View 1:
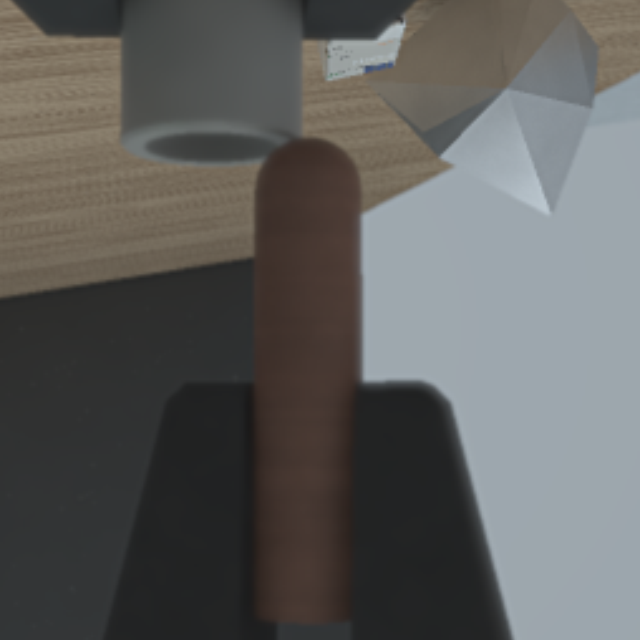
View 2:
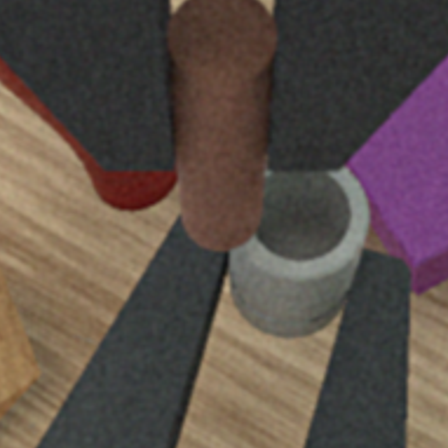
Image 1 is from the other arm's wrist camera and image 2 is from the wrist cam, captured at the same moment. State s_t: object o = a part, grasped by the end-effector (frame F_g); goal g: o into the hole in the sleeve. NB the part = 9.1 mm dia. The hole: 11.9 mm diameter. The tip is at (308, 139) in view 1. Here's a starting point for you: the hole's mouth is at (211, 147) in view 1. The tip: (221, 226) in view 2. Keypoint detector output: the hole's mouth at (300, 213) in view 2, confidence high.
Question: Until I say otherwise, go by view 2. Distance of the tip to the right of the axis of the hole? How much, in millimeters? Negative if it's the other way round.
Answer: -9.0
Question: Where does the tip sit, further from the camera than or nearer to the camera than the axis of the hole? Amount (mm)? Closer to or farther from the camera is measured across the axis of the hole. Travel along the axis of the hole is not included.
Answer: nearer, 2.5 mm
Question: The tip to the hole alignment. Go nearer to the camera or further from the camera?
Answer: further
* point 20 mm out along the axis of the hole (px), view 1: (210, 373)
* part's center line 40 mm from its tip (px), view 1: (308, 614)
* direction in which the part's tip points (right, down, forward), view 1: [0.00, -1.00, 0.09]
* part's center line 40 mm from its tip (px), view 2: (222, 35)
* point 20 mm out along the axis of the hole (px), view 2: (313, 131)
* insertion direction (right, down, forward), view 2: [-0.01, 0.22, 0.98]
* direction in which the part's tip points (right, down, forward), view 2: [-0.01, 0.22, 0.98]
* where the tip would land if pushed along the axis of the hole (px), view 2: (221, 226)
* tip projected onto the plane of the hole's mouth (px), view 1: (308, 137)
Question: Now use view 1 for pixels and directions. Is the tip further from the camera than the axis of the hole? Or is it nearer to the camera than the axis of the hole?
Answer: nearer
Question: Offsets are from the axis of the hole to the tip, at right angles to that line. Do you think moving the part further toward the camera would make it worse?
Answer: Yes
